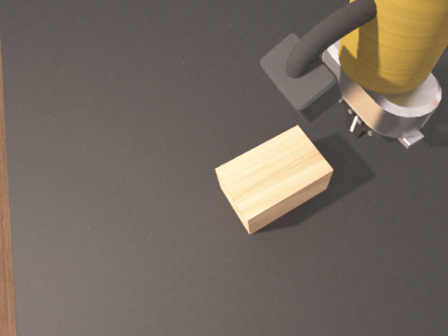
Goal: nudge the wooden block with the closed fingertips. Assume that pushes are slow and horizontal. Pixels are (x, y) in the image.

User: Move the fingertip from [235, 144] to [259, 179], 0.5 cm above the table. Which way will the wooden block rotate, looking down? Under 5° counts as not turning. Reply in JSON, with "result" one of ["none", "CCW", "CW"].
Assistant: {"result": "CCW"}
